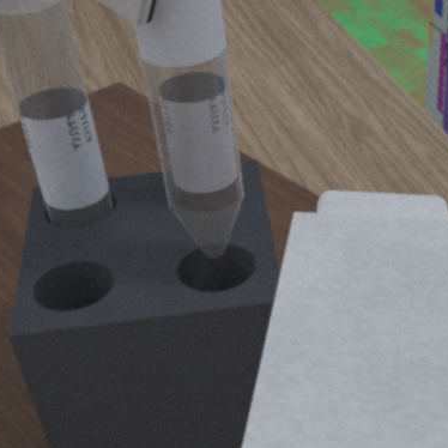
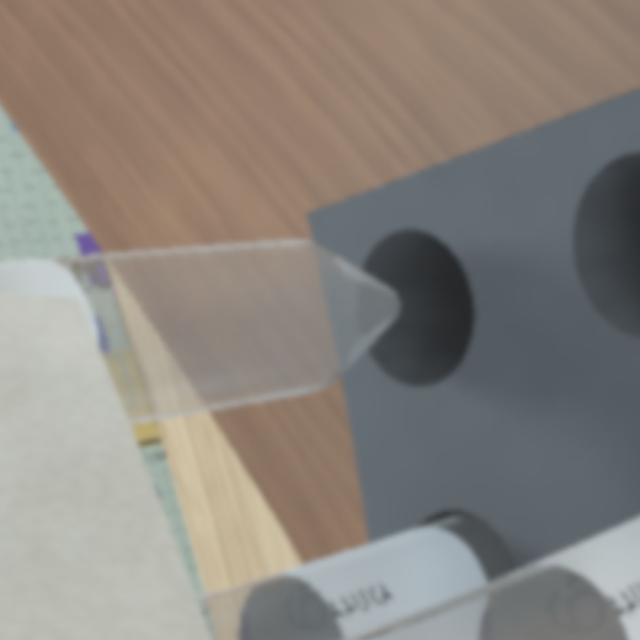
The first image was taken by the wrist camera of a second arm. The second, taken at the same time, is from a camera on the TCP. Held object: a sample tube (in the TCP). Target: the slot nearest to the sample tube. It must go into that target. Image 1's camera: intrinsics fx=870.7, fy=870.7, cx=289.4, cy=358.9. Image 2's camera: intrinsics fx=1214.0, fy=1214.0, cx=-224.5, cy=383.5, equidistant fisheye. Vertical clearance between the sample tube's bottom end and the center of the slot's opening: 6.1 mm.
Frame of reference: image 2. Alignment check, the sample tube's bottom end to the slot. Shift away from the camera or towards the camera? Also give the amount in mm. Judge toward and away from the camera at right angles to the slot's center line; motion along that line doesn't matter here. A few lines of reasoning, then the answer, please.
Image 2: tip at (386, 305), slot at (413, 308)
Image 1: tip at (214, 252), slot at (216, 267)
Let g be the gap along the axis, d the offset away from image 2's camera, and s the offset downward in image 2
s ≈ -1.0 mm
In image 2 it looks 4.1 mm out along the axis: 0.63 g + 0.77 d = 4.1
In image 1 it looks 4.3 mm out along the axis: 0.81 g - 0.06 d + 0.59 s = 4.3
Solving: g = 6.1 mm, d = 0.4 mm
So: towards, 0.4 mm
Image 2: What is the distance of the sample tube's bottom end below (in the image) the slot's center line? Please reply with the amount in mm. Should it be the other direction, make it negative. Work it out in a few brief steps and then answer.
Tip at (386, 305), slot at (413, 308)
Gap along the axis ≈ 6.1 mm
Pushed straight in, it lands at (410, 301)
Its miss has a component of 6.8 px up in the image
Scale that way ≈ 6.52 px/mm
Offset = 6.8 / 6.52 = 1.0 mm
So: -1.0
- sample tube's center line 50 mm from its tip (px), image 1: (190, 98)
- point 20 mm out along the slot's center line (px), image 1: (208, 211)
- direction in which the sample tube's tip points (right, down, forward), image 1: [0.07, 0.73, 0.68]
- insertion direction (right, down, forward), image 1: [0.06, 0.73, 0.68]
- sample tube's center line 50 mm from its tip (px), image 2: (134, 337)
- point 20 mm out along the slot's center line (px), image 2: (328, 320)
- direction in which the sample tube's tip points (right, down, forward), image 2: [0.93, -0.12, 0.35]
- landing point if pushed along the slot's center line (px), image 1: (217, 269)
